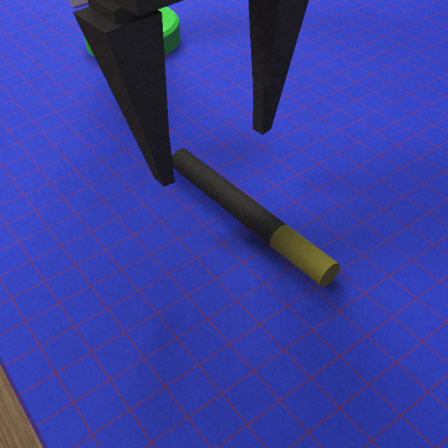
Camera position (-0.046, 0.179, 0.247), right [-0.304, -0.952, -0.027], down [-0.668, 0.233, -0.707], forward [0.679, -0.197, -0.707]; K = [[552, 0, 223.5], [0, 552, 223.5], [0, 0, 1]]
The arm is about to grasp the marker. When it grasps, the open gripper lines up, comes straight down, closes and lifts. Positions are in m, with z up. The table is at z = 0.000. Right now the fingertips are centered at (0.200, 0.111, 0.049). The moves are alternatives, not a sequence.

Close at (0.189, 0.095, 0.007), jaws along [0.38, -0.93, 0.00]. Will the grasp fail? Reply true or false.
false

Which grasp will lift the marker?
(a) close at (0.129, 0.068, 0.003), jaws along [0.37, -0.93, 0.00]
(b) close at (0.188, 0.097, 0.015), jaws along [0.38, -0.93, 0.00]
(a)

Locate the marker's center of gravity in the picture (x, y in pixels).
(246, 210)

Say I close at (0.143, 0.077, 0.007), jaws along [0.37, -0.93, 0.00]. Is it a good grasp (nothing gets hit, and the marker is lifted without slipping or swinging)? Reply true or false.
true

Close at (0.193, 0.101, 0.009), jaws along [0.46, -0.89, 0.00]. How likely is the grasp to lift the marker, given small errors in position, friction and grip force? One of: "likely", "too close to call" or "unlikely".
too close to call

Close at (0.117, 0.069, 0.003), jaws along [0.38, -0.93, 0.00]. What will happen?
The fingers miss it, and close on air.

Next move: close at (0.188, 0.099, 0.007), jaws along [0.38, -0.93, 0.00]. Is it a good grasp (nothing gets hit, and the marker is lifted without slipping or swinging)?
Yes.

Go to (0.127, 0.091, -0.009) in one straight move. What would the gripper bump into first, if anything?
The table

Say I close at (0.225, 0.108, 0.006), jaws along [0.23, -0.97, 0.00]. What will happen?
It's held firmly, and lifts cleanly.

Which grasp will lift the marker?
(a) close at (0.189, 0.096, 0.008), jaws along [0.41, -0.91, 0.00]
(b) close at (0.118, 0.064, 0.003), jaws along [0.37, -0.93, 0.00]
(a)
